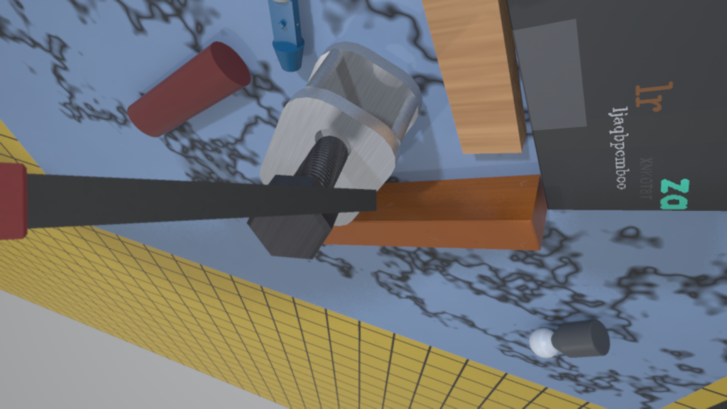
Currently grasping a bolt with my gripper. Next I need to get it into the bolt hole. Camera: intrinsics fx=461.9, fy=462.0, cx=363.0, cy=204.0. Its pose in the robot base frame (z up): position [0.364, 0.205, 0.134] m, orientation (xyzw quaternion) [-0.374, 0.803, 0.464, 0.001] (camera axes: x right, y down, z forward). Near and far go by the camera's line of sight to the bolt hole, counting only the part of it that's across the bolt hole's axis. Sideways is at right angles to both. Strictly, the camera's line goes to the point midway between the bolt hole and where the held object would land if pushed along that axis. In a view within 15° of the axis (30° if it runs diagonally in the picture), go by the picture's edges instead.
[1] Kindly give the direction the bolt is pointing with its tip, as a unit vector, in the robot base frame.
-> [-0.12, 0.41, -0.90]
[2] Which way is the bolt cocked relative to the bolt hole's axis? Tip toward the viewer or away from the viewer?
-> away
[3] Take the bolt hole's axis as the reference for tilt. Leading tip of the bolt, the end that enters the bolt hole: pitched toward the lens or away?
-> Away
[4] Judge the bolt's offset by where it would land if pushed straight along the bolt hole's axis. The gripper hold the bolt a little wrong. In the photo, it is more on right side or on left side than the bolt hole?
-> Right side
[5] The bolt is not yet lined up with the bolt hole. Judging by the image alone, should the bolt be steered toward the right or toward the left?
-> Toward the left
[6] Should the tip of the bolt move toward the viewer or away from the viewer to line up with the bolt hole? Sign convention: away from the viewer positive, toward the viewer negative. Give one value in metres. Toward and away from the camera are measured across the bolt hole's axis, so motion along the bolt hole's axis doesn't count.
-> 0.002
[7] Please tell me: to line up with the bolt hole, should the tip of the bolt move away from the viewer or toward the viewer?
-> away
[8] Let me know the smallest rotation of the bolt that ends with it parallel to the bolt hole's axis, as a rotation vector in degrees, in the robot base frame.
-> [-24, -7, 0]
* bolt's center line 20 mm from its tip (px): [316, 177]
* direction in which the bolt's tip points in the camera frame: [0.16, -0.48, 0.86]
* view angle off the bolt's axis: 25.8°
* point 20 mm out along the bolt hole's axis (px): [308, 186]
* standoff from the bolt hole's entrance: 0.005 m
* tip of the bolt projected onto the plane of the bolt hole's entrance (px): [336, 141]
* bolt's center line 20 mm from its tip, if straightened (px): [305, 195]
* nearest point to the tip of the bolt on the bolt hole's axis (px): [327, 154]
